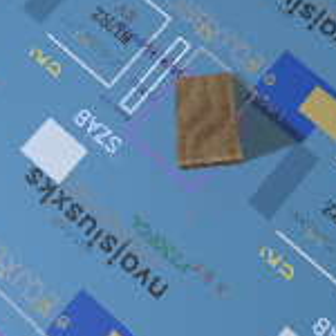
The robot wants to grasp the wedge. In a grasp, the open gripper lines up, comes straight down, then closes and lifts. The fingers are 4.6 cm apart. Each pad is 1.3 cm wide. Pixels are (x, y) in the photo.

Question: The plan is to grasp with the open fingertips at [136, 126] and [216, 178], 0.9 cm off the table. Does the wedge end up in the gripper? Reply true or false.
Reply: false
